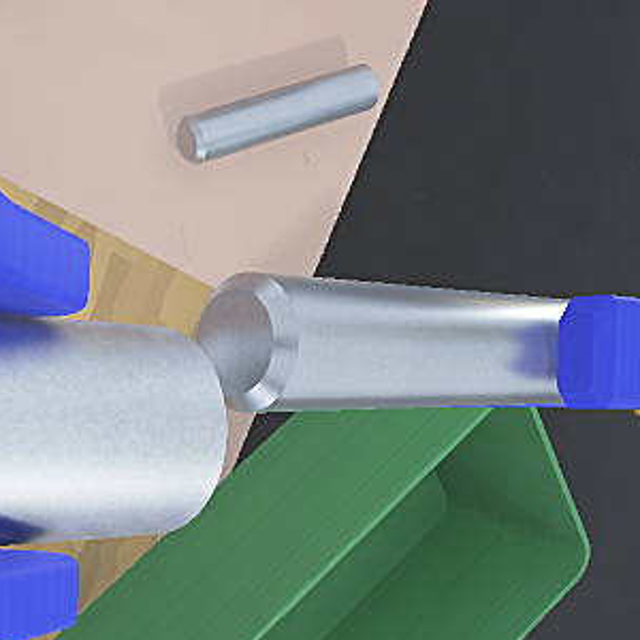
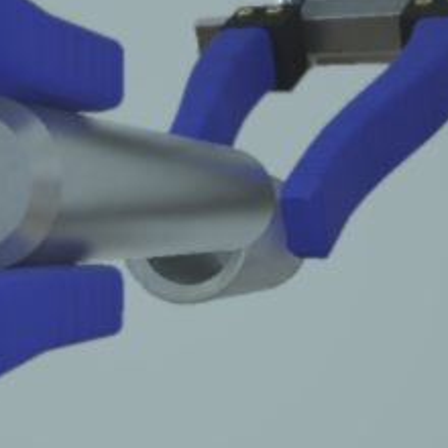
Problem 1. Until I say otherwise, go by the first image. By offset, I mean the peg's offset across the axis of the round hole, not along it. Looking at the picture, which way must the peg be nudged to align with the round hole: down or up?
Down
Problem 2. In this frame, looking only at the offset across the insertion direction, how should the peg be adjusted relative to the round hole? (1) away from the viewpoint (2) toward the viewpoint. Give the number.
1
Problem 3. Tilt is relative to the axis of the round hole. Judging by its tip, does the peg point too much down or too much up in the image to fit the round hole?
down
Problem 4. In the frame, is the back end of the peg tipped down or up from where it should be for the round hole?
up
